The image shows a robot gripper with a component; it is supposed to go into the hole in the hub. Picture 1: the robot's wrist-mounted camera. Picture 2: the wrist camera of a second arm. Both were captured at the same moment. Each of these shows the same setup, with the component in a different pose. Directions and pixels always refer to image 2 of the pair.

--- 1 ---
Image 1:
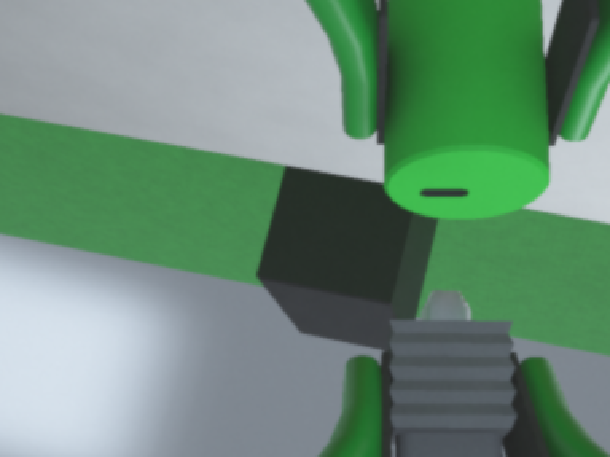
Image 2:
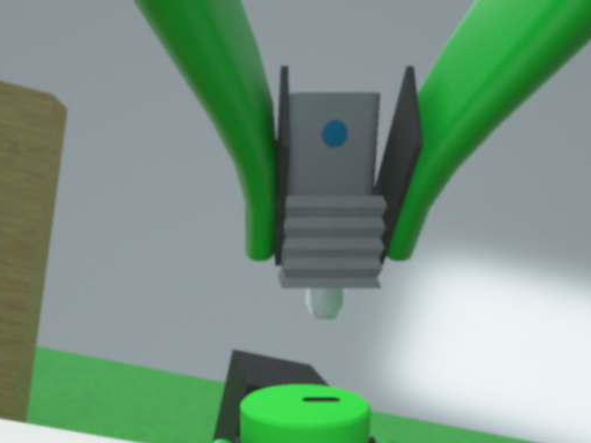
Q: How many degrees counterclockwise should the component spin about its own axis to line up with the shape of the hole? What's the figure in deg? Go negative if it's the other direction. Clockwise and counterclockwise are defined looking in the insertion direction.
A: 0
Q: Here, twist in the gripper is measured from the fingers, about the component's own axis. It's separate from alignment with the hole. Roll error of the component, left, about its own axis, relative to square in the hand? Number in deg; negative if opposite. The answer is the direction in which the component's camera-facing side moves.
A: 0
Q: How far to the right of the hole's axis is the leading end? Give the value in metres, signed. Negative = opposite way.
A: 0.0000
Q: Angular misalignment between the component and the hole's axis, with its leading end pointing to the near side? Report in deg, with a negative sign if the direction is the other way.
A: 0
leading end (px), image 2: (324, 318)

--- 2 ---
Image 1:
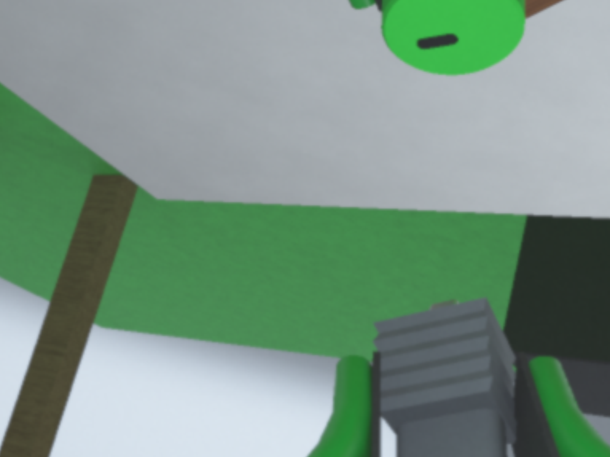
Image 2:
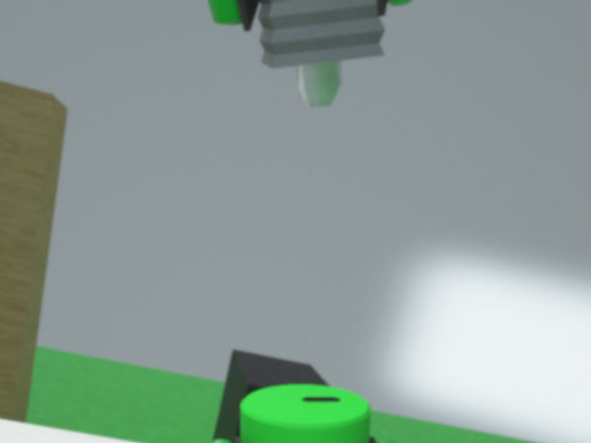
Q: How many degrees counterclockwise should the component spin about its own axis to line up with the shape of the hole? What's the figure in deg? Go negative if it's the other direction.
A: -4
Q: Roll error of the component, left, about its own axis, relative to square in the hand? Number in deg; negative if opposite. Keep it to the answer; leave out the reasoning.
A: -22
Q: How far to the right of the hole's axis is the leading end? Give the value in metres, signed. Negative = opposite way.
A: -0.0026
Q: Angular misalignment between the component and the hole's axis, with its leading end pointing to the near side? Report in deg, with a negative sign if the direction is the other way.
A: -13
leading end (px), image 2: (320, 106)

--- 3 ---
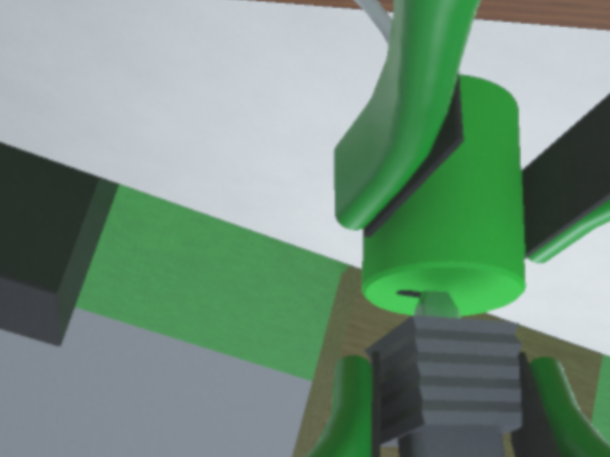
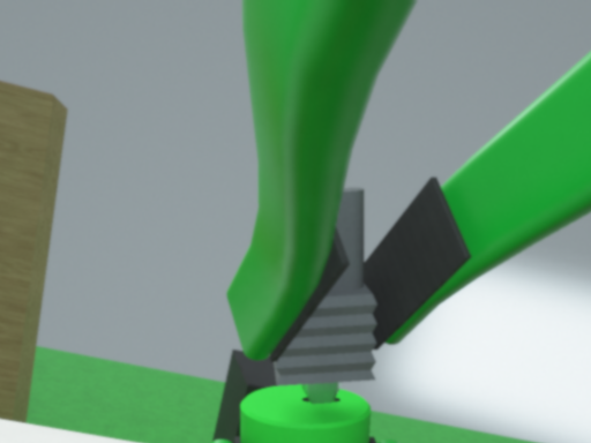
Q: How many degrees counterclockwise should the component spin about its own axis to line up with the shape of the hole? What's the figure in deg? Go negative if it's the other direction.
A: 0
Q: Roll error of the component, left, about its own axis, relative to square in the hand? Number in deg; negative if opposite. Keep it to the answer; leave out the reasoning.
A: +24
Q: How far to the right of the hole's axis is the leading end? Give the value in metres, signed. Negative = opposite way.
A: +0.0002
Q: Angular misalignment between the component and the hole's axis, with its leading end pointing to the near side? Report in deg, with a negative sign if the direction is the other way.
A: -4
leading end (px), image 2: (321, 401)
